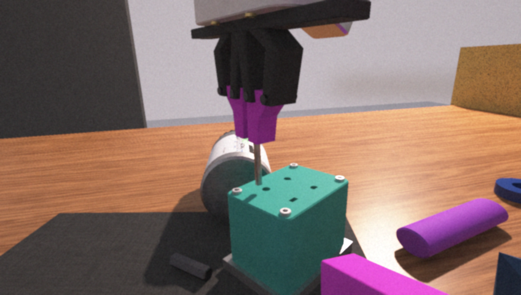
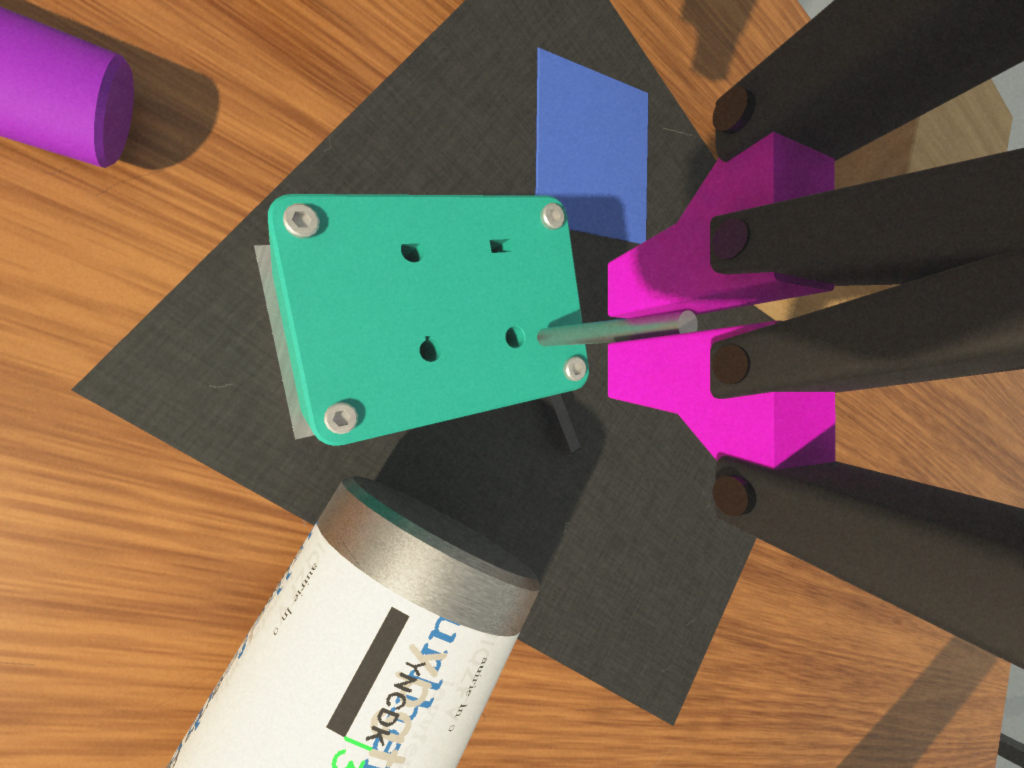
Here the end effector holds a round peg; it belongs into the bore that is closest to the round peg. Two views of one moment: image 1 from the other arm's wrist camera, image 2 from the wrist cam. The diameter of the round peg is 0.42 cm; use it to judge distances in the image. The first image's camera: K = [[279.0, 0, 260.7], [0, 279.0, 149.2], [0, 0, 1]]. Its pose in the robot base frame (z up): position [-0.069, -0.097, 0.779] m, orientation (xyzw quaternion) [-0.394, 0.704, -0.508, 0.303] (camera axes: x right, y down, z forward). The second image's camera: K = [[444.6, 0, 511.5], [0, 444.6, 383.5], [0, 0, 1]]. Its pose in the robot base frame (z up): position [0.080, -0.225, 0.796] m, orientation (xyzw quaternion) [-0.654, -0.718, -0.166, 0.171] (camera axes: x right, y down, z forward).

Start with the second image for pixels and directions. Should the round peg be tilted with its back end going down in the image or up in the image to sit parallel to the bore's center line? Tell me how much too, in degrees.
Up, 2 degrees
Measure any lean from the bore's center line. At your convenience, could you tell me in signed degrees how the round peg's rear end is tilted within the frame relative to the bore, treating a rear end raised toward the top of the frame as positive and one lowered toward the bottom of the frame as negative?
-2°
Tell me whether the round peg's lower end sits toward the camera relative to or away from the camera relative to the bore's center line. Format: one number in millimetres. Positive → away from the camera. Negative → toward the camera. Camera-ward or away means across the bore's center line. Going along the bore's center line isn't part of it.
+5
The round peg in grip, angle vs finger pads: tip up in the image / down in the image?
Up
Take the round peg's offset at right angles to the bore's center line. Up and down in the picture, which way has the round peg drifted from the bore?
Down
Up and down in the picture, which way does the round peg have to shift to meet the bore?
Up
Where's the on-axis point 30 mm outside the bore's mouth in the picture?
[595, 323]
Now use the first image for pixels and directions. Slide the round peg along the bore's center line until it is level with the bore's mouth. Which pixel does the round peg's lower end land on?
[259, 191]
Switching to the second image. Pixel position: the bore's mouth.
[515, 337]
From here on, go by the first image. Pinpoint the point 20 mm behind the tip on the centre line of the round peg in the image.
[257, 152]
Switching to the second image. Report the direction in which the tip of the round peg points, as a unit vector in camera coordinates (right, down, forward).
[-0.46, -0.05, 0.89]
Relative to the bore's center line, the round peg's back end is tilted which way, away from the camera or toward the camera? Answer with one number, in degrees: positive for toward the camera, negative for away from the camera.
0
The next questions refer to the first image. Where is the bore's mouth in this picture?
[266, 189]
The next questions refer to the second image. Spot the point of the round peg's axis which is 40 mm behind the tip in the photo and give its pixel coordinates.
[683, 324]
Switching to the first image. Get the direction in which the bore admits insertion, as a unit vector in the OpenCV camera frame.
[0.03, 0.95, 0.30]
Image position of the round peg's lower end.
[258, 184]
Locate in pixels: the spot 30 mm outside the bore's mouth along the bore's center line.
[264, 142]
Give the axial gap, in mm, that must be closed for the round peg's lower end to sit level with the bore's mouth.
5 mm
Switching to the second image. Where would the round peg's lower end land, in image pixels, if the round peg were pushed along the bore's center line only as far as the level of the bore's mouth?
[534, 338]
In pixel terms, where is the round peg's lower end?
[544, 337]
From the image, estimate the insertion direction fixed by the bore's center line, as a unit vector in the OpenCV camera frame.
[-0.46, -0.01, 0.89]
